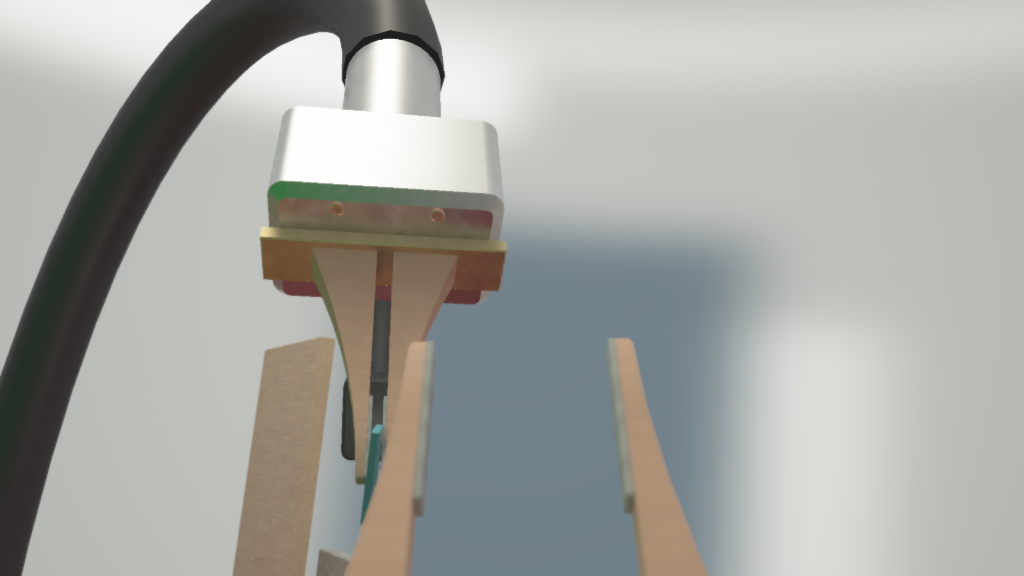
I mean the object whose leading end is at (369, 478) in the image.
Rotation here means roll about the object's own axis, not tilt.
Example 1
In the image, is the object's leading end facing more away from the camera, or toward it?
Toward
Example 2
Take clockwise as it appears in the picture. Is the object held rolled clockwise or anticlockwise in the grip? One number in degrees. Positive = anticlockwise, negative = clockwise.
-4
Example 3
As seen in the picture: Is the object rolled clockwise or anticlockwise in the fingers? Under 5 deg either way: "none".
none
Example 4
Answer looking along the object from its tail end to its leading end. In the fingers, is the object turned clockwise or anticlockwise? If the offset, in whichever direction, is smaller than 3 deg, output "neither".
Anticlockwise
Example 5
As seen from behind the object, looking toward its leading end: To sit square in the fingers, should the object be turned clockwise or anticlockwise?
Clockwise
